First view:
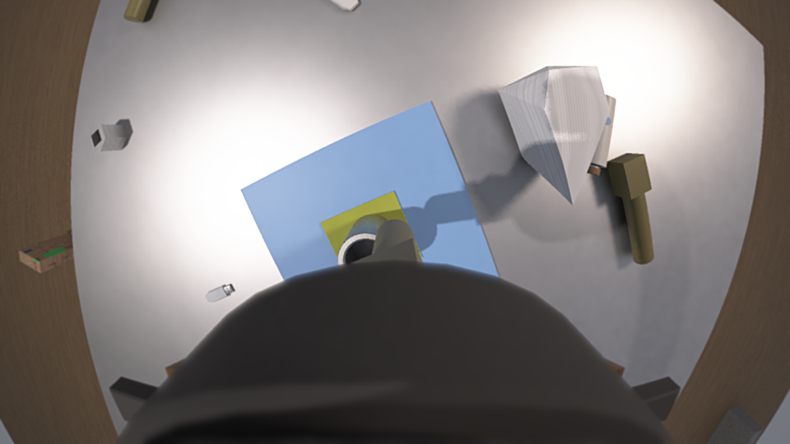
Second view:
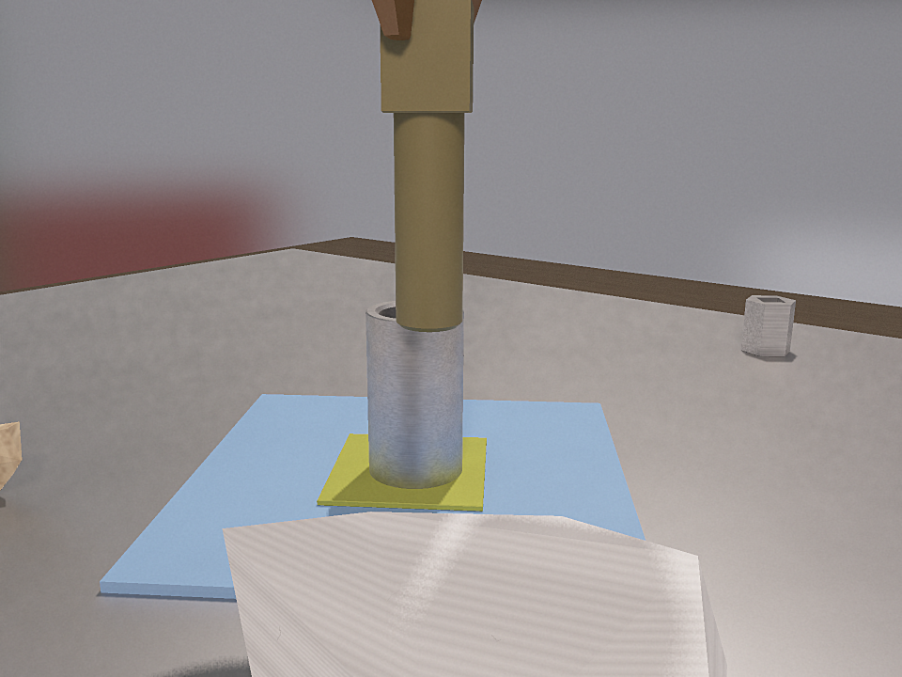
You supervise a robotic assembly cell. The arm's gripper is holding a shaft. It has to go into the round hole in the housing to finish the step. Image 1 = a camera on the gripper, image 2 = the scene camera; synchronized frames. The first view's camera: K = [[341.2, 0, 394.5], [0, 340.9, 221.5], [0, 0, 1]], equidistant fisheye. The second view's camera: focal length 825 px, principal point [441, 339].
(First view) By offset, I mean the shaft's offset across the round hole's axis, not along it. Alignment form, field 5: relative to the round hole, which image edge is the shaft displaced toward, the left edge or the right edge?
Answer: Right edge
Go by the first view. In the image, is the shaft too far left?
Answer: No
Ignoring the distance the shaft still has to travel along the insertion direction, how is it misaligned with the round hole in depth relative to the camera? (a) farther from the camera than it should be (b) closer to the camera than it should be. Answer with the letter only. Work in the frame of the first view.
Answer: b
